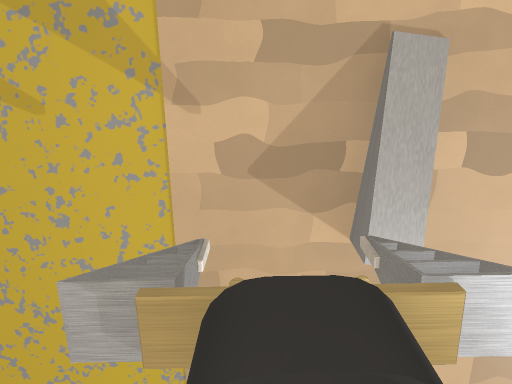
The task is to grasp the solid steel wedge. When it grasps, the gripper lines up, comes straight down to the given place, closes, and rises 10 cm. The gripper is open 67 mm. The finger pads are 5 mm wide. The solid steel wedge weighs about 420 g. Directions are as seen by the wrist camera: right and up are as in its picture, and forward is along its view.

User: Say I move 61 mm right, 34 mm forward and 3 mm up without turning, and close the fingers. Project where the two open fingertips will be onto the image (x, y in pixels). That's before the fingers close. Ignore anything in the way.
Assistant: [330, 230] and [456, 228]

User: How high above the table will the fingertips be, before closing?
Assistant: 10 mm

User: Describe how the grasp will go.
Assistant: It's held firmly, and lifts cleanly.
